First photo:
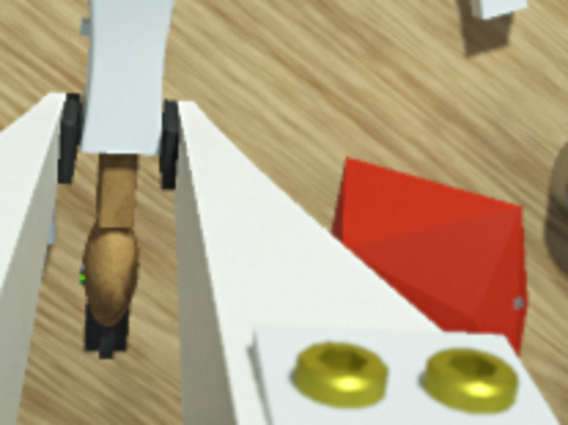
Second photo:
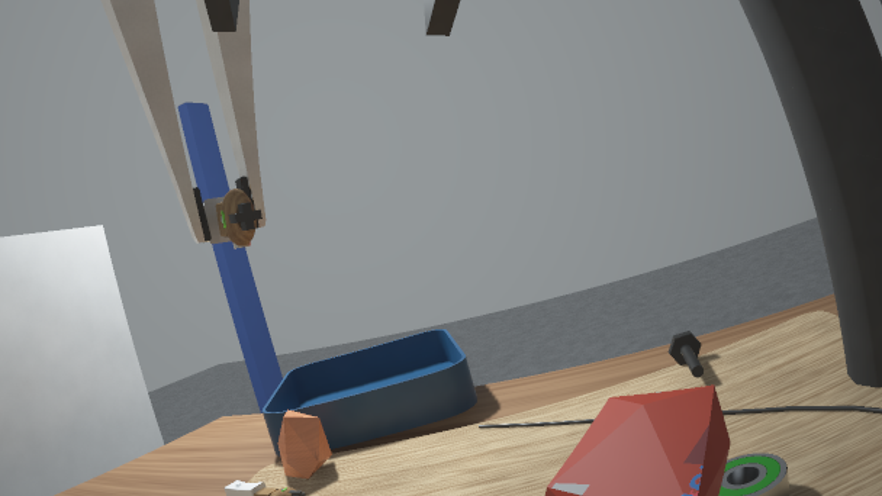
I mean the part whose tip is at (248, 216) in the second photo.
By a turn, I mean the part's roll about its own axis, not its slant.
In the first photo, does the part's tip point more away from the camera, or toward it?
Away
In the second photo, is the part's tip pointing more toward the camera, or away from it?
Toward
